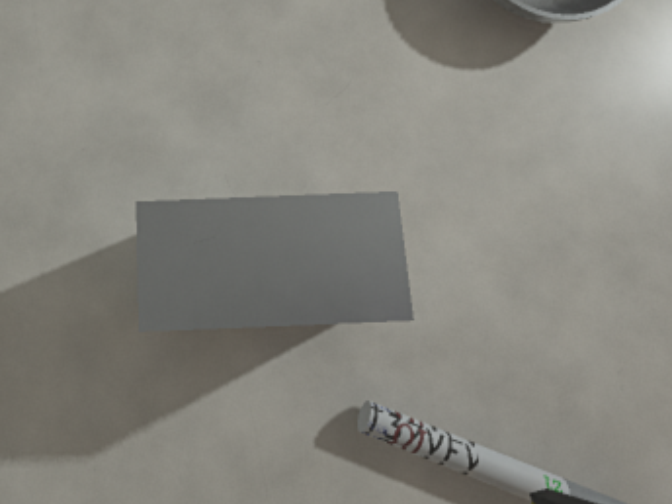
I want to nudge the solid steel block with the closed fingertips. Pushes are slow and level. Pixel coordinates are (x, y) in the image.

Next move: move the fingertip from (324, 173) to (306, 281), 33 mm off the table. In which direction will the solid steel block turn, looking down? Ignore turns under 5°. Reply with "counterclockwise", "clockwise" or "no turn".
clockwise
